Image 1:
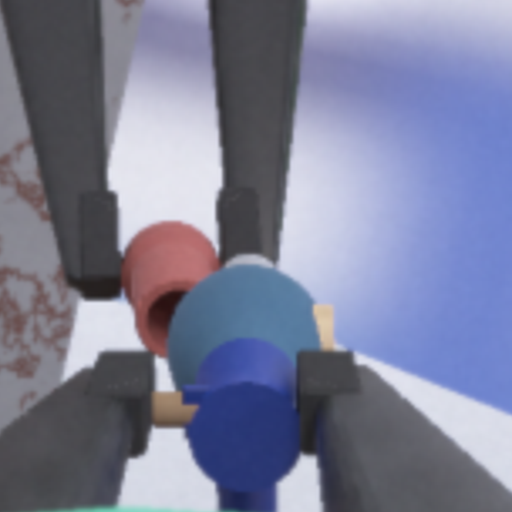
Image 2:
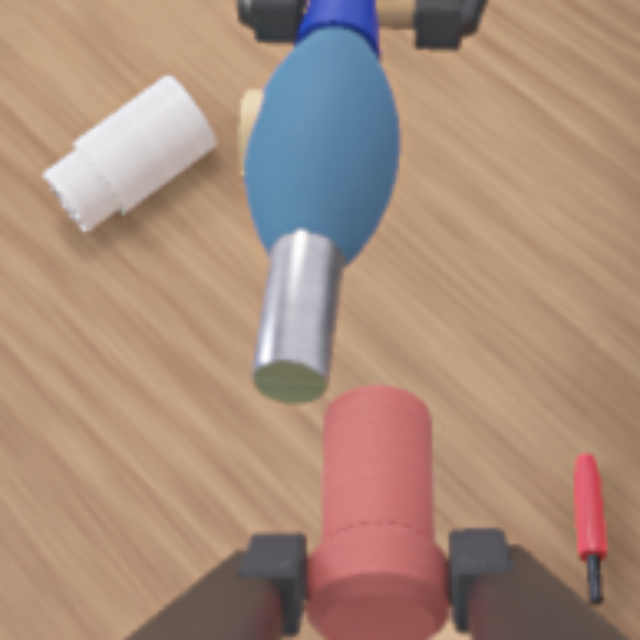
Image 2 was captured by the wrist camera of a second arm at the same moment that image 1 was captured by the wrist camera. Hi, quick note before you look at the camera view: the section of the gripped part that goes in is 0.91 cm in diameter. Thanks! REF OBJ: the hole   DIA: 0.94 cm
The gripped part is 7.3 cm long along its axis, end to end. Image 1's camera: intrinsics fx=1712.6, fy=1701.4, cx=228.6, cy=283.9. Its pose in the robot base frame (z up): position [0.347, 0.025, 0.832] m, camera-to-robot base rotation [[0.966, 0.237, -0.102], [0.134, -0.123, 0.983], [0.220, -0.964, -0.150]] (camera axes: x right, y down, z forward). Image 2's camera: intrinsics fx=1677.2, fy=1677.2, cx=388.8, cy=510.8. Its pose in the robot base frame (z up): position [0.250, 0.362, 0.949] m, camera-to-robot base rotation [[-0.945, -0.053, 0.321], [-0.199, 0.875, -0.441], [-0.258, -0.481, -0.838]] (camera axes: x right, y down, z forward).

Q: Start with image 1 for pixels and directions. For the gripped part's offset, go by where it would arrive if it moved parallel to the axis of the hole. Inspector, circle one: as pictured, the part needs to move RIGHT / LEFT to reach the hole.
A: Left

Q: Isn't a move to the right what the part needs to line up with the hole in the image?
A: No

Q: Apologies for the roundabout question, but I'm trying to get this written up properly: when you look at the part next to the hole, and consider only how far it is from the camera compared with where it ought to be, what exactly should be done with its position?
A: Move it farther from the camera

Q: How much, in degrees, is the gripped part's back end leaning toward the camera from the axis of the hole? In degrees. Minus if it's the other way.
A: 5

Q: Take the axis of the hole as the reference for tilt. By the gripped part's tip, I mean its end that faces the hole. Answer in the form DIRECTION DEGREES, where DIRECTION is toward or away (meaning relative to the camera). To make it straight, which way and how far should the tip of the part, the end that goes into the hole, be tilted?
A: toward 5

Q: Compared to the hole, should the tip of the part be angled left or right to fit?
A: Left.

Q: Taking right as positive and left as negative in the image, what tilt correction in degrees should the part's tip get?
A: -4°
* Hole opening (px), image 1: [179, 320]
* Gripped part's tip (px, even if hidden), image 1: [249, 284]
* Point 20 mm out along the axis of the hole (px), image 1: [186, 366]
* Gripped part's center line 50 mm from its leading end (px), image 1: [247, 377]
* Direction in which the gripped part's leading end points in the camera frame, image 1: [0.02, -0.21, 0.98]
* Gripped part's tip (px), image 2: [289, 382]
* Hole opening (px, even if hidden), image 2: [377, 418]
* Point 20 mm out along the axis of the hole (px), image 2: [376, 295]
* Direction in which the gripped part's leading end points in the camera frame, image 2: [-0.09, 0.84, -0.53]
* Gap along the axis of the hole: 1 mm
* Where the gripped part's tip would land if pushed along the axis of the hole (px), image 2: [289, 389]
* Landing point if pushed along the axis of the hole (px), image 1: [248, 282]
